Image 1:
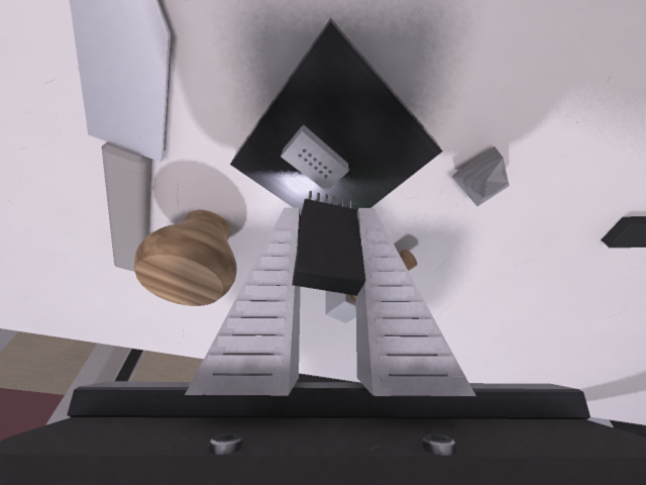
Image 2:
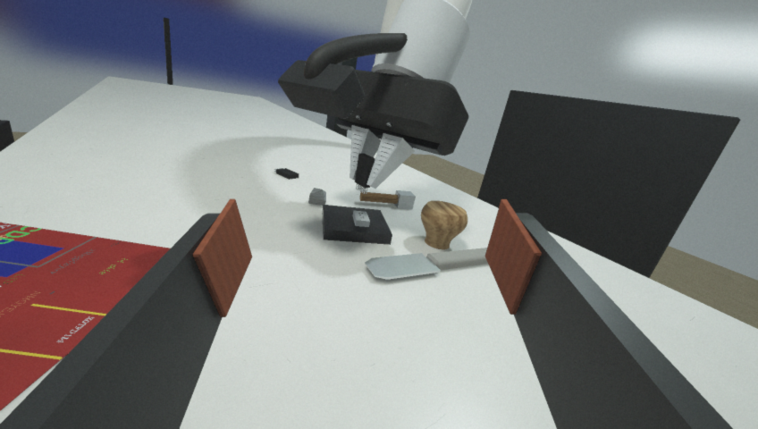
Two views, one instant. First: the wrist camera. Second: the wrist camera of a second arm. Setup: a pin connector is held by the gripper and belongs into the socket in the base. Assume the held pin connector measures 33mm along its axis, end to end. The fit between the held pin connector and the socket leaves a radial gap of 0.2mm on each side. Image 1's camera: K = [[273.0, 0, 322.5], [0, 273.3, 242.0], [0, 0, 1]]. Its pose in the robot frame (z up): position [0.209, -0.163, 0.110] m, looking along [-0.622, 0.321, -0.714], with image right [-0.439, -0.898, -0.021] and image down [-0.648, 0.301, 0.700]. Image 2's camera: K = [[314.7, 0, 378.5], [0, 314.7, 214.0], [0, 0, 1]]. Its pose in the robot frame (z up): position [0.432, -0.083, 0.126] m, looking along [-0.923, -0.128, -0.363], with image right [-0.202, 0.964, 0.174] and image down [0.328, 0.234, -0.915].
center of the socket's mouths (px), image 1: [315, 164]
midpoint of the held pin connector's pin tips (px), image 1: [329, 199]
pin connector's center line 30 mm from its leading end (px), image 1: [328, 272]
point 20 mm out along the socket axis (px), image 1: [312, 194]
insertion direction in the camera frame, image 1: [0.02, -0.70, 0.71]
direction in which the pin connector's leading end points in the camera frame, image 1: [0.02, -0.70, 0.71]
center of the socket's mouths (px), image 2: [361, 215]
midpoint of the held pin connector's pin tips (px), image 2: [361, 191]
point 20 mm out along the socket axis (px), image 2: [364, 195]
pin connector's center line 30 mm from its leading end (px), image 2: [366, 159]
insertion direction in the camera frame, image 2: [-0.17, 0.92, 0.36]
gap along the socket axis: 22 mm
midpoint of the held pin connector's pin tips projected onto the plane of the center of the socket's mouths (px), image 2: [357, 213]
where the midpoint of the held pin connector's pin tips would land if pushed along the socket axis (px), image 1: [329, 164]

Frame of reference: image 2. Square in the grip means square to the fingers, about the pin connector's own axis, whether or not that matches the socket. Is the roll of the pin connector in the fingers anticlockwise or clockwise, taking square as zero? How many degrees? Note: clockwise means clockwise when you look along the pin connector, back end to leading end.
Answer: clockwise, 13°

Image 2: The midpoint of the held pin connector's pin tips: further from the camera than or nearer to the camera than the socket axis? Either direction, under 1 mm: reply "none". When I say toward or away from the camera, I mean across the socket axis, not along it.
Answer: further

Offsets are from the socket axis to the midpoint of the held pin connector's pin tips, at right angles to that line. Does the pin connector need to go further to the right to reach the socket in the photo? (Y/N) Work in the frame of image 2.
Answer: Y

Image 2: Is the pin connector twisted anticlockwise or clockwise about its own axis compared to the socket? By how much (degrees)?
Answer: anticlockwise, 28°

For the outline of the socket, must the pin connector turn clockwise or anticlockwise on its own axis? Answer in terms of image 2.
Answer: clockwise
